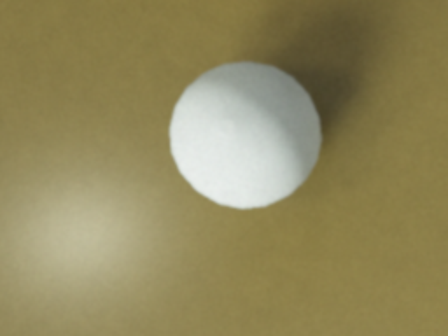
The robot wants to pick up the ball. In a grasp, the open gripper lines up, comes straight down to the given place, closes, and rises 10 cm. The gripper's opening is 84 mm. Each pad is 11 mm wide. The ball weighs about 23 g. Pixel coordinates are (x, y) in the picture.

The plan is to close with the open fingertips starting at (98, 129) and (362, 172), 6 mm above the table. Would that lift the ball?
Yes.
